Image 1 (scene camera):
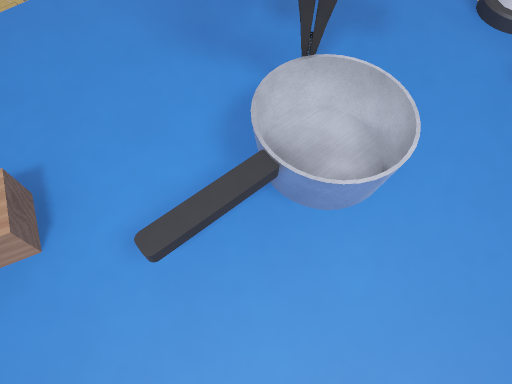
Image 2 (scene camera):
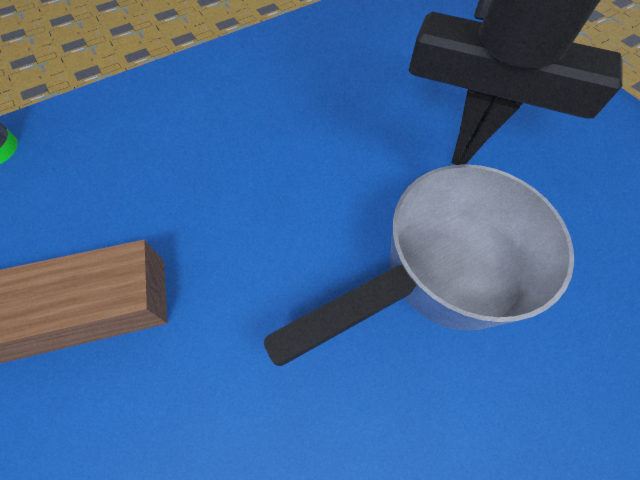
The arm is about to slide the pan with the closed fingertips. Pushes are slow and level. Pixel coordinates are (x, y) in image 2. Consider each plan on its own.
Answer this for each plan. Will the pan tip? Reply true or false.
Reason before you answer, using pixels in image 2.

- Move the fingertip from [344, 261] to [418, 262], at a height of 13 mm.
Center of mass: [458, 258]
The push is 13 mm up, and the edge of the base is 70 mm past the center of mass.
Tipping takes table friction over about 5.4, and most tables have less.
Answer: false

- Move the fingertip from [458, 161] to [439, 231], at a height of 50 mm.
Center of mass: [458, 258]
The push is 50 mm up, and the edge of the base is 57 mm past the center of mass.
Tipping takes table friction over about 1.1, and most tables have less.
Answer: false

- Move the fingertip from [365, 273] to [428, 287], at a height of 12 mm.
Center of mass: [458, 258]
The push is 12 mm up, and the edge of the base is 70 mm past the center of mass.
Tipping takes table friction over about 5.8, and most tables have less.
Answer: false
